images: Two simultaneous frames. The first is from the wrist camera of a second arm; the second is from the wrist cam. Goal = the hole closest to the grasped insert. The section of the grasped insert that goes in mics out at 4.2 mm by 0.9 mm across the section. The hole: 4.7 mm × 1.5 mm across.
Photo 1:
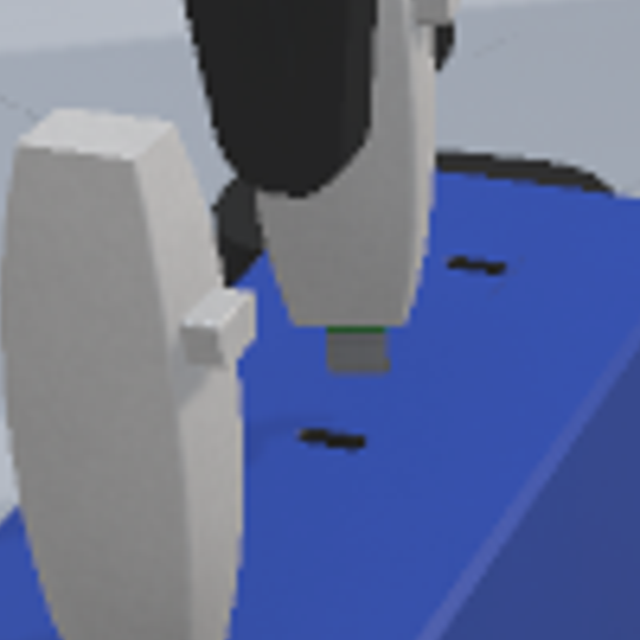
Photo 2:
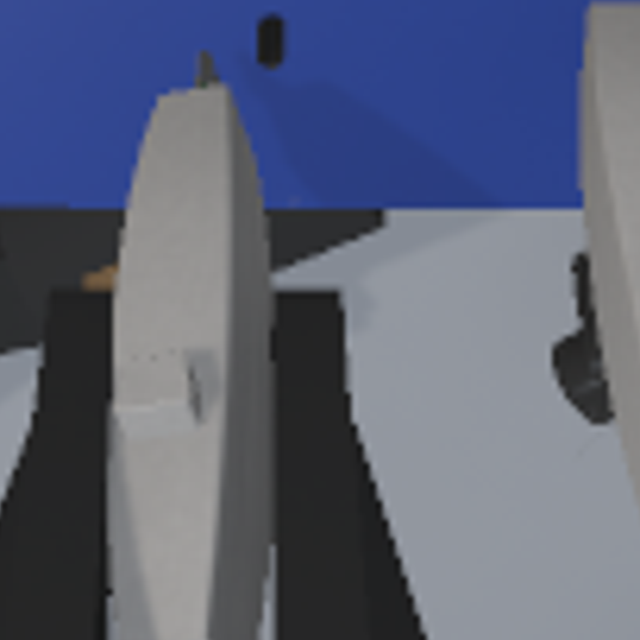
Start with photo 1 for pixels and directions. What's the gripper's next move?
Turn the grasped insert 15° clockwise, as seen from its rear end. Move the grasped insert 2.1 mm left and 3.5 mm toward the camera. Then slide it straight in.
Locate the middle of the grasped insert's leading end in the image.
(358, 371)
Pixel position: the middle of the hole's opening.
(332, 439)
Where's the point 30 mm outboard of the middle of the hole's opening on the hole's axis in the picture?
(298, 20)
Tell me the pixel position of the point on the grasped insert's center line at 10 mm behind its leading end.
(349, 235)
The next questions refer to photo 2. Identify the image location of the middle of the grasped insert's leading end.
(210, 72)
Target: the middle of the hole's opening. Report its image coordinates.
(271, 41)
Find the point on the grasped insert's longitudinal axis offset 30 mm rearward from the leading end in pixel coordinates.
(188, 524)
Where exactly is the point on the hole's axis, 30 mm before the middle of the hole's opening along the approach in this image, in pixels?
(276, 477)
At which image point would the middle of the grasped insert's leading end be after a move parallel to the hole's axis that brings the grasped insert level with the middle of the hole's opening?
(211, 39)
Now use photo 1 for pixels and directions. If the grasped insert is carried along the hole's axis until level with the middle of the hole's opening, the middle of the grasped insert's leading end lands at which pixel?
(361, 406)
